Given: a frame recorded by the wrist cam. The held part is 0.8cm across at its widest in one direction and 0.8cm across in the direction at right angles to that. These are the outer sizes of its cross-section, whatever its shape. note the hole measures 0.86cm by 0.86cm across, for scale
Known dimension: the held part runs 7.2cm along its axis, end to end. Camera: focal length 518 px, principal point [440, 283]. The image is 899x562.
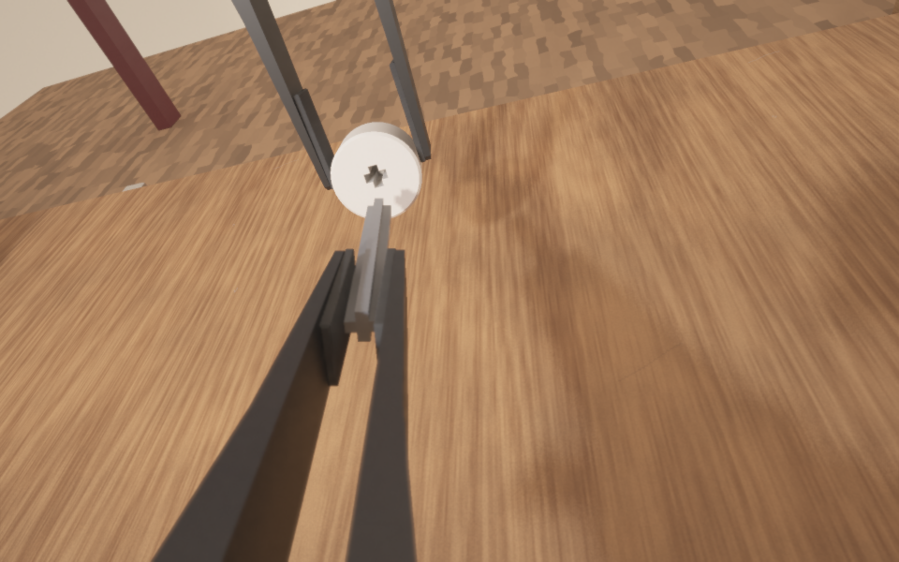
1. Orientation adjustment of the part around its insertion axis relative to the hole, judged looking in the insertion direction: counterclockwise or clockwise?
counterclockwise

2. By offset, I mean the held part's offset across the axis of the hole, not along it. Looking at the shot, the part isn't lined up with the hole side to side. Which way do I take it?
Left

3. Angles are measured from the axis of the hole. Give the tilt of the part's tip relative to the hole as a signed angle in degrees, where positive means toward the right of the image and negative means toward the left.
-2°

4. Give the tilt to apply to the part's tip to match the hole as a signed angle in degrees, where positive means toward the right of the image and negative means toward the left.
+2°

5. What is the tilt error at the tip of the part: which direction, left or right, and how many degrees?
Left, 2°

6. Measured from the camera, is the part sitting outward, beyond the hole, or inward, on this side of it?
Outward

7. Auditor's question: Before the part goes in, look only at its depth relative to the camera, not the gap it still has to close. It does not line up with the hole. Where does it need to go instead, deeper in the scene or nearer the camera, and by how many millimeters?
Nearer the camera, 3 mm
